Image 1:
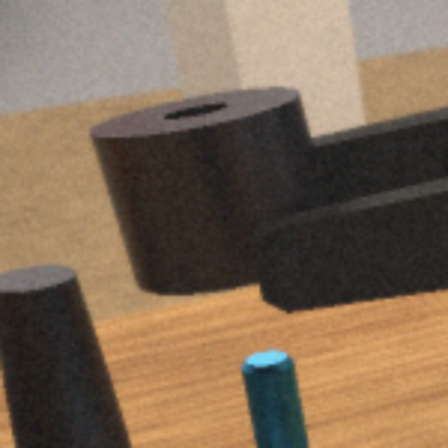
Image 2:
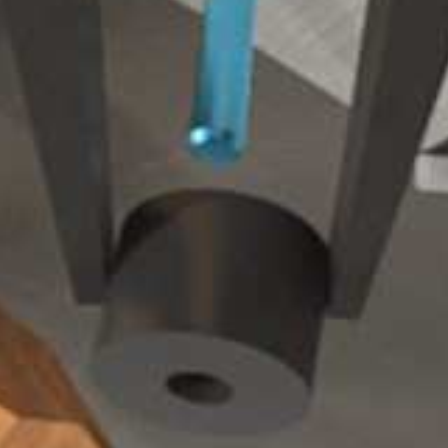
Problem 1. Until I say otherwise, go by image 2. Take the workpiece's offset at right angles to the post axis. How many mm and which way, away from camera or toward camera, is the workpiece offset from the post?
2.4 mm away from the camera.

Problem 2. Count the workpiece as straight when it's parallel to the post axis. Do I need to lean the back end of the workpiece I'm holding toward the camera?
Yes.

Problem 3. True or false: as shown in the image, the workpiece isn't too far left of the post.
True

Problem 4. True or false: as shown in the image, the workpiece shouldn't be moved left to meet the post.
False

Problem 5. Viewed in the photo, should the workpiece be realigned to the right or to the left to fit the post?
Left

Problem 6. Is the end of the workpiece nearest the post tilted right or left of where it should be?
right
